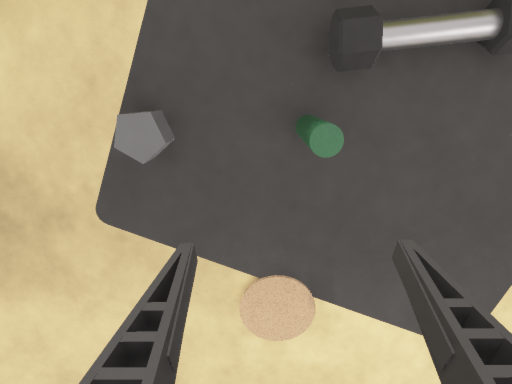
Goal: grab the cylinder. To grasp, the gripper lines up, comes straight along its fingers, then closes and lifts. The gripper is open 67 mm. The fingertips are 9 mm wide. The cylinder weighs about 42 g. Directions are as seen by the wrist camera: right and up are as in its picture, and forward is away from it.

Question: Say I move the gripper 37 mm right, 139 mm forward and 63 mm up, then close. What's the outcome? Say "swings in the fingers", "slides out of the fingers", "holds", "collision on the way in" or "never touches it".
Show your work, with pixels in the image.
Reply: Open fingertips: [277, 138] and [363, 136]
Their height above the table: 76 mm
Way in: clear.
The fingers overlap it by 25 mm from their tips.
Width at the pads: 24 mm
Once gripped, the pads press on it head-on.
Weight: about 42 g
Center of mass: [315, 132]
The pads can hold that.
Answer: holds
